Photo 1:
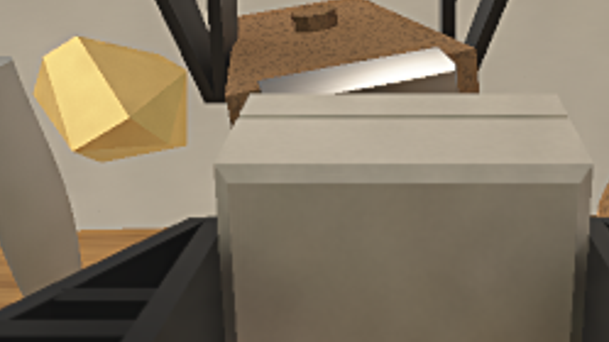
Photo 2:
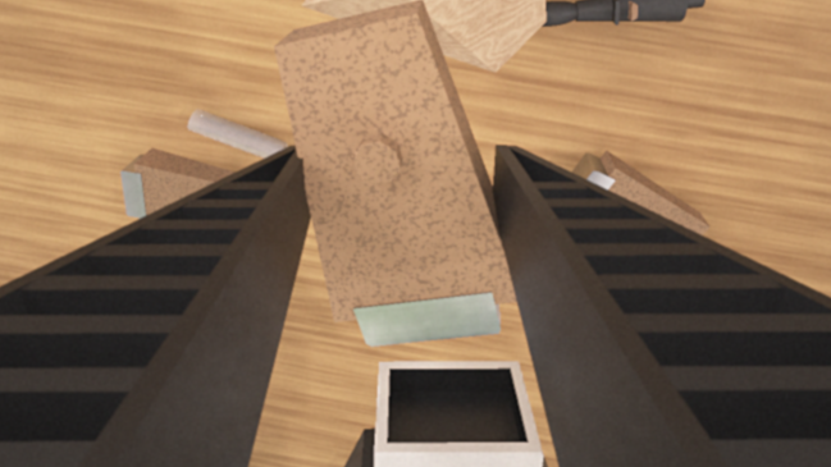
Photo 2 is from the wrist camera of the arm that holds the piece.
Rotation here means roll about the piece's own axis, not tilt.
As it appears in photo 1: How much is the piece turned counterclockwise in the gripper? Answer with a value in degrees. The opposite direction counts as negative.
+7
